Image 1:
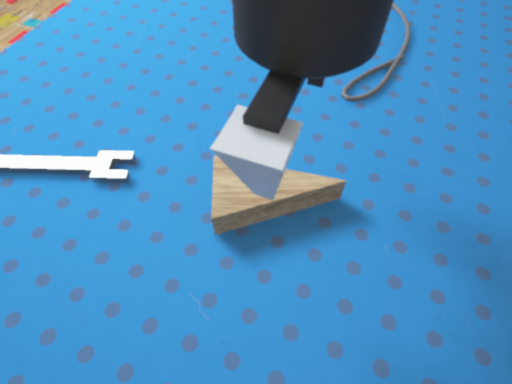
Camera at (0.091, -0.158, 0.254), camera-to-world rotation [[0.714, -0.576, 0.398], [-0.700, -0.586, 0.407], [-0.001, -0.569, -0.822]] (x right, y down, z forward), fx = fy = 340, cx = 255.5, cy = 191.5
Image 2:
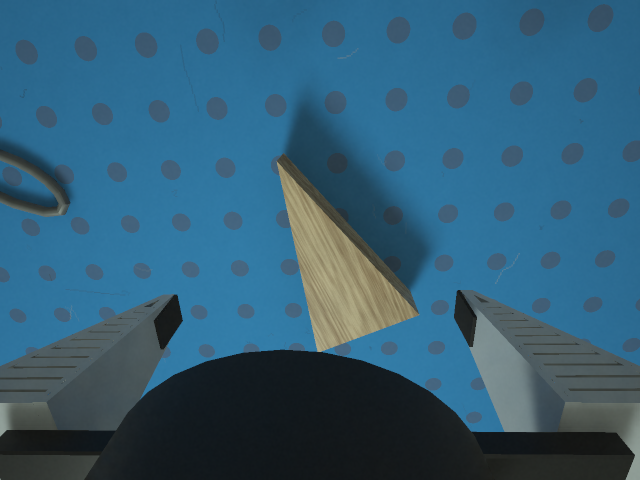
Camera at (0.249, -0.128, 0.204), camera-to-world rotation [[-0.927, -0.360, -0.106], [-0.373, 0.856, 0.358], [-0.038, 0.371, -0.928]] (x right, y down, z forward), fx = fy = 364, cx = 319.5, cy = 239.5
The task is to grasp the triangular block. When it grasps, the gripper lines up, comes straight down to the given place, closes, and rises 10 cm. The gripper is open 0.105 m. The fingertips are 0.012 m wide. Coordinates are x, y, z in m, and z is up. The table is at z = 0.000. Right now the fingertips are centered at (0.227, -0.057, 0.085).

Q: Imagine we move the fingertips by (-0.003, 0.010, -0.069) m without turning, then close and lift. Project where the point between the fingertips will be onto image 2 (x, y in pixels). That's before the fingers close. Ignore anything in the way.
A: (319, 255)

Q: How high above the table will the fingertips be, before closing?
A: 0.016 m

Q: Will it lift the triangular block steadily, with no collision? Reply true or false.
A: true
